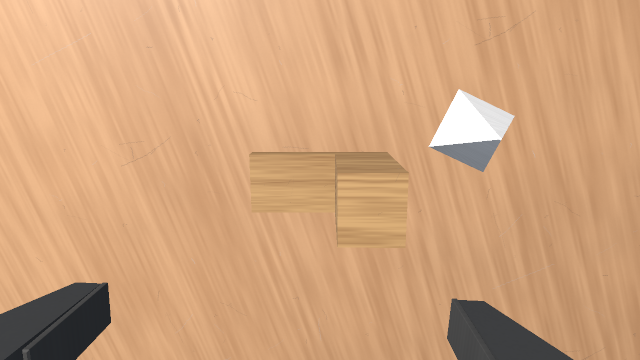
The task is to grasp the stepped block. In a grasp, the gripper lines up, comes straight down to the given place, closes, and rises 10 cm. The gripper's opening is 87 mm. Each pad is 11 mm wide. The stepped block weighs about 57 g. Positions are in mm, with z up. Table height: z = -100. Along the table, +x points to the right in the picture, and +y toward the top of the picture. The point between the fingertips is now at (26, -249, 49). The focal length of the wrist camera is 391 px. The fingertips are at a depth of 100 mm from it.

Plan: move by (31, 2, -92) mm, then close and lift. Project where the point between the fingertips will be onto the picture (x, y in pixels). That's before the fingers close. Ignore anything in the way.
(365, 204)

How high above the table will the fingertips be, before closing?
56 mm

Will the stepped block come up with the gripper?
Yes.
